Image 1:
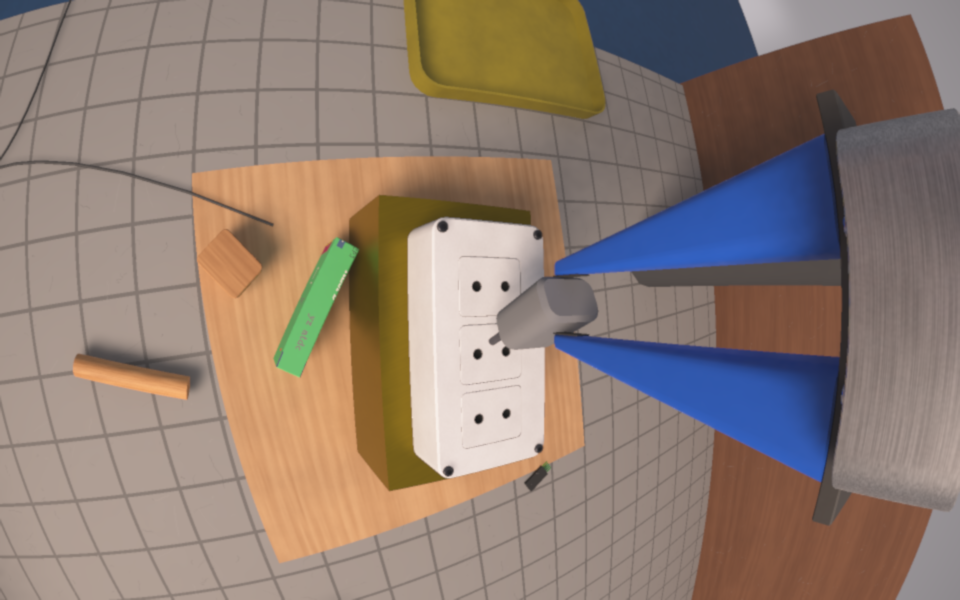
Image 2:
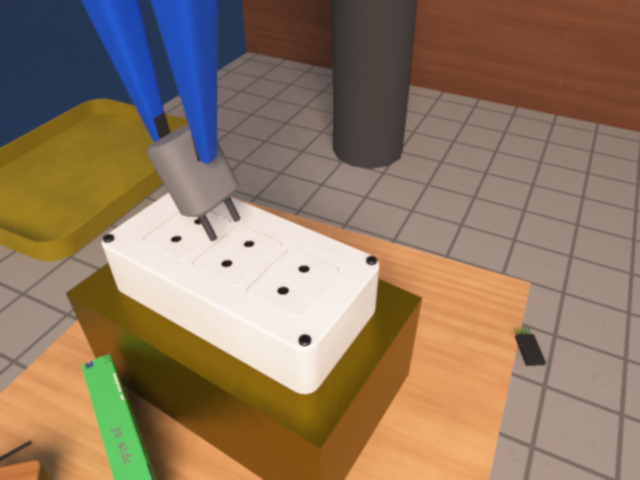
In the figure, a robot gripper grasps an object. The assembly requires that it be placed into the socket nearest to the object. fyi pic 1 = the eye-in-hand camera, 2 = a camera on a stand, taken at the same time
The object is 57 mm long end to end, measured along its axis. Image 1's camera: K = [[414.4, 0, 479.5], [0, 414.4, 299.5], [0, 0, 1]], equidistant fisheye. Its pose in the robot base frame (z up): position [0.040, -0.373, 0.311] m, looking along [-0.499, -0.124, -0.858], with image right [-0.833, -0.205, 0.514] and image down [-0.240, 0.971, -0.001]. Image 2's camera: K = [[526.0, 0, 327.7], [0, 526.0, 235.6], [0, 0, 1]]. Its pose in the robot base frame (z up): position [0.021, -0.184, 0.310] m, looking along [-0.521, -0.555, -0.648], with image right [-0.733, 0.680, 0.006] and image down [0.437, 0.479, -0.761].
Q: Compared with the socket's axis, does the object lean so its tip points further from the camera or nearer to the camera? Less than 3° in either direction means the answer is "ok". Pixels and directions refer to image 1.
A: Further
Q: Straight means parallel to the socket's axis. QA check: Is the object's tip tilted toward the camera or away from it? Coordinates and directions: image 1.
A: The tip is tilted 7° away from the camera.
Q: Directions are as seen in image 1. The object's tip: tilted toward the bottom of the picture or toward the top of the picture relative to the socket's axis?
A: Down
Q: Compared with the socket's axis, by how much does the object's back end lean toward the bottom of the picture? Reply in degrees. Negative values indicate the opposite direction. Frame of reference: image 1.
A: -23
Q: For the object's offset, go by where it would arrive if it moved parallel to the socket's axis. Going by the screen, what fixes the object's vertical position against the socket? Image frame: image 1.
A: Bring it lower
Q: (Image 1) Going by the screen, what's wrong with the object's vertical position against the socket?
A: It's high
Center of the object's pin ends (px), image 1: (506, 340)
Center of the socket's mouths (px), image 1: (492, 352)
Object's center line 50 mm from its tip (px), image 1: (562, 303)
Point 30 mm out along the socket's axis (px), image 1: (524, 358)
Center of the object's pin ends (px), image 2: (226, 229)
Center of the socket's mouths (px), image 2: (238, 253)
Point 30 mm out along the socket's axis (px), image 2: (232, 210)
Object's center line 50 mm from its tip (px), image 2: (183, 146)
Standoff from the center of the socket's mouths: 12.6 mm
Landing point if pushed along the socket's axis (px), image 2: (228, 247)
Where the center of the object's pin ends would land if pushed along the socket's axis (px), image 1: (493, 339)
